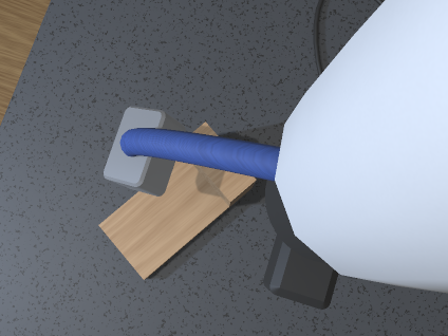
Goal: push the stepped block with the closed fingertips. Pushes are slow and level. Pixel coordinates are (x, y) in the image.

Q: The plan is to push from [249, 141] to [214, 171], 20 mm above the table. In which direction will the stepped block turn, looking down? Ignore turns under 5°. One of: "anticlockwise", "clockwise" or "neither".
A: neither
